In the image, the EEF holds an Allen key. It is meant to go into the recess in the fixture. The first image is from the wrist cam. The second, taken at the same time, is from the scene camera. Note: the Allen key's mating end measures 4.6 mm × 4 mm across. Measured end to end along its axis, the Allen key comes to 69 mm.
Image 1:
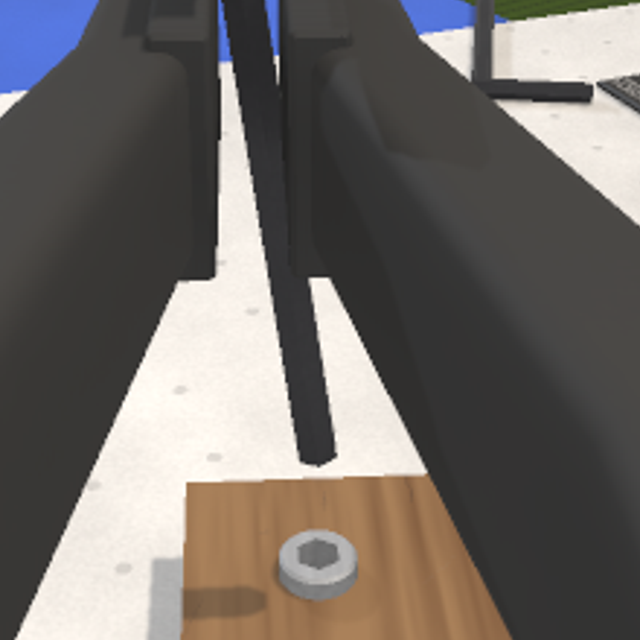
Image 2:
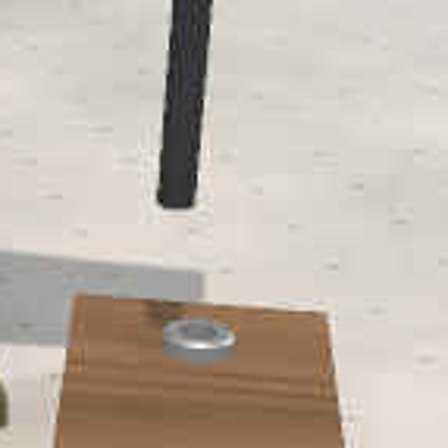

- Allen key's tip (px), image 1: [318, 455]
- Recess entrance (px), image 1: [318, 553]
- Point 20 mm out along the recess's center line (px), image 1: [317, 396]
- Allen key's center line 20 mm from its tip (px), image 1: [290, 287]
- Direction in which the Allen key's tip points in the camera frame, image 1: [0.15, 0.94, 0.31]
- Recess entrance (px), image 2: [199, 331]
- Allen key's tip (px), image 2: [175, 207]
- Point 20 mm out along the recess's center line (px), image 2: [213, 175]
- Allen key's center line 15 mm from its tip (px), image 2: [185, 82]
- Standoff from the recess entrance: 15.7 mm
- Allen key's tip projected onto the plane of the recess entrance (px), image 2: [165, 327]
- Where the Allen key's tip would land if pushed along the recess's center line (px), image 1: [318, 579]
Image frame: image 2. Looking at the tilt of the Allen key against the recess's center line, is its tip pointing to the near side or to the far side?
Near side
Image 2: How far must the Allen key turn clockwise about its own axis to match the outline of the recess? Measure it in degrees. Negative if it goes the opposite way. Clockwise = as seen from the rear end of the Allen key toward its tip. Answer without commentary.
-1
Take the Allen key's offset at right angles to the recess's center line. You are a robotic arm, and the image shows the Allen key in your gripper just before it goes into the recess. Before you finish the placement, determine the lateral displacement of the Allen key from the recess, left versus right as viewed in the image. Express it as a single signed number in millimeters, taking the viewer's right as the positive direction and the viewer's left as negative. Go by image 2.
-4.1 mm
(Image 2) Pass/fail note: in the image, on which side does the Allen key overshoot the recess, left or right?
Left
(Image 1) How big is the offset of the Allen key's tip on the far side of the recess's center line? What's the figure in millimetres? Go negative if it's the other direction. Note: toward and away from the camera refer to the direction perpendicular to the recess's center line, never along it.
-4.1
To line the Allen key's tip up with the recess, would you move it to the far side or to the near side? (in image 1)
Far side
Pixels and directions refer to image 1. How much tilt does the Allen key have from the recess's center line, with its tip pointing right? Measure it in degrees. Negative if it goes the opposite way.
8
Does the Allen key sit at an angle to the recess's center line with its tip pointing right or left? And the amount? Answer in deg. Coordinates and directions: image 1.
8° right
